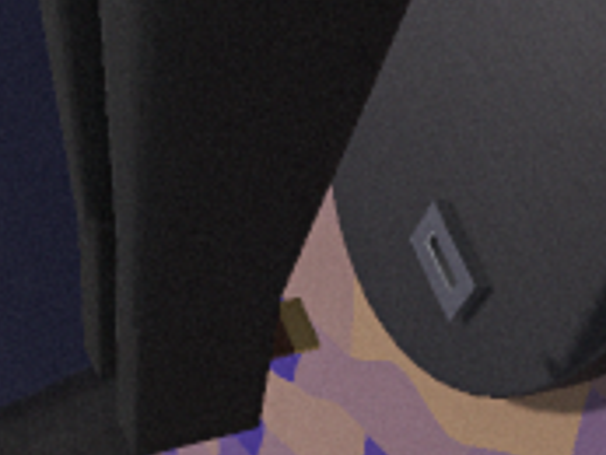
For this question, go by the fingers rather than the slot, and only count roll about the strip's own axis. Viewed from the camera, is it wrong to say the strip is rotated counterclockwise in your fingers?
Yes
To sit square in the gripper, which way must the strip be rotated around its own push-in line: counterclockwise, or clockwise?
It must be rotated counterclockwise, by 19 degrees.
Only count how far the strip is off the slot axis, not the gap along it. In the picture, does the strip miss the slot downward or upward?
It misses downward in the picture.
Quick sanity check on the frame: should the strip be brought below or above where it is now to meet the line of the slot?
Above
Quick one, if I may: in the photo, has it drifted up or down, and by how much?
Down, 5.4 mm
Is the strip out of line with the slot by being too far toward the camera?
Yes
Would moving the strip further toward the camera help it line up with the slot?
No
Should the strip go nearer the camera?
No
